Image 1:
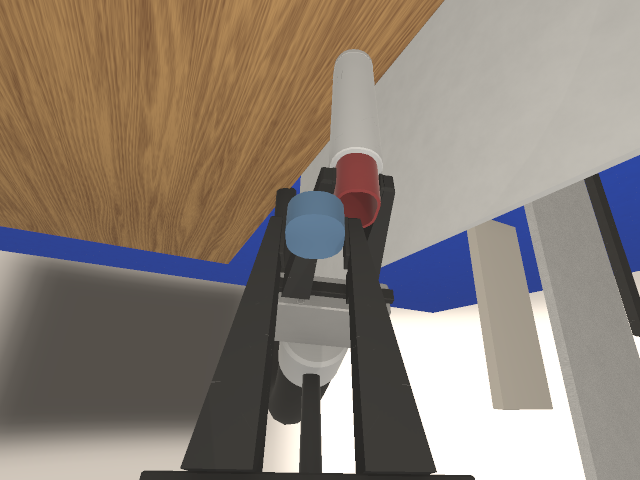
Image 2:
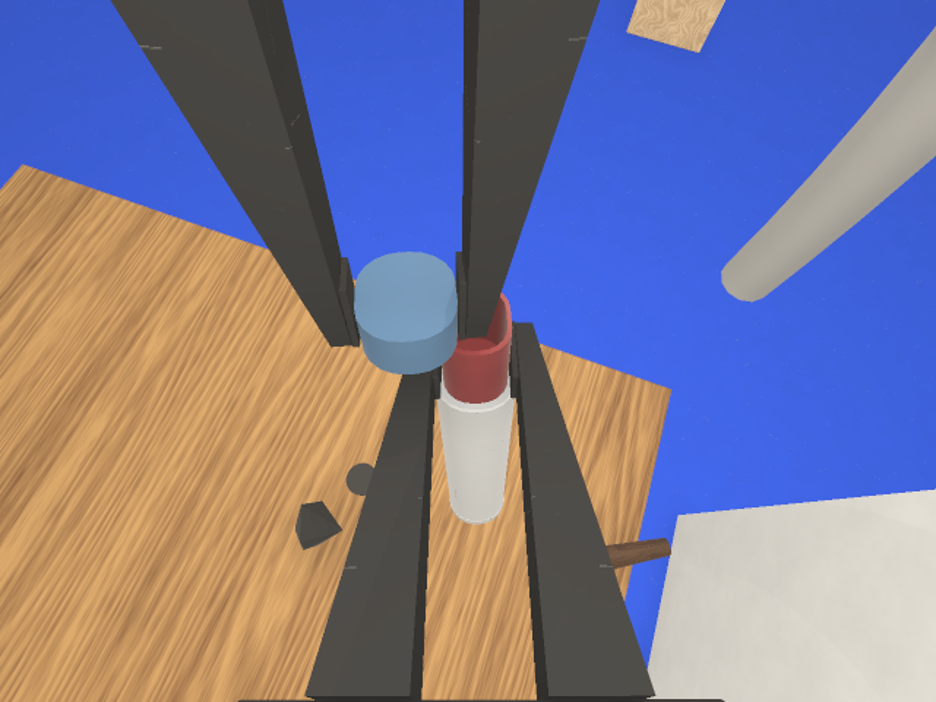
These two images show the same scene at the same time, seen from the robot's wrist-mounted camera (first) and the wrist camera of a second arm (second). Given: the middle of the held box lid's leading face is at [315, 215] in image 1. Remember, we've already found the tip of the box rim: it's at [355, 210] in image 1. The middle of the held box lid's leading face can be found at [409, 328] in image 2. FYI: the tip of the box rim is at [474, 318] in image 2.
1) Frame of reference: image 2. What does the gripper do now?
Tilt the held box lid's back end 2.2° left, pivoting on its leading end. Turn it 4.8° clockwise, as seen from its back end. Move the held box lid 17.6 mm right and 2.9 mm away from the camera. Then guide it straight on.
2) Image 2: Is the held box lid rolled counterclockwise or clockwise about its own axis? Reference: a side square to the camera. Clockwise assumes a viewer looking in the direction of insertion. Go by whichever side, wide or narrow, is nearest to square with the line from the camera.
clockwise
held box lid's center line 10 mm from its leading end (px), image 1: [315, 232]
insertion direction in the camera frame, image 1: [0.05, -0.78, 0.62]
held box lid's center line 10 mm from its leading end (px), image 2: [406, 302]
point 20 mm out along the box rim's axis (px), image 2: [474, 263]
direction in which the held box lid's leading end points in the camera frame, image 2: [-0.02, 0.60, 0.80]
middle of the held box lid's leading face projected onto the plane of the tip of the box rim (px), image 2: [410, 332]
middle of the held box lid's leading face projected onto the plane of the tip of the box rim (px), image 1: [315, 212]
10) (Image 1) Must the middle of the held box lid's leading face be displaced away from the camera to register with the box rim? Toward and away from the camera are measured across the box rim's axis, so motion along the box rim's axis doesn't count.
no
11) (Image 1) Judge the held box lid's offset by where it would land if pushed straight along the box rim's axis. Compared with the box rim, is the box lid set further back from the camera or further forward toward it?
Further back
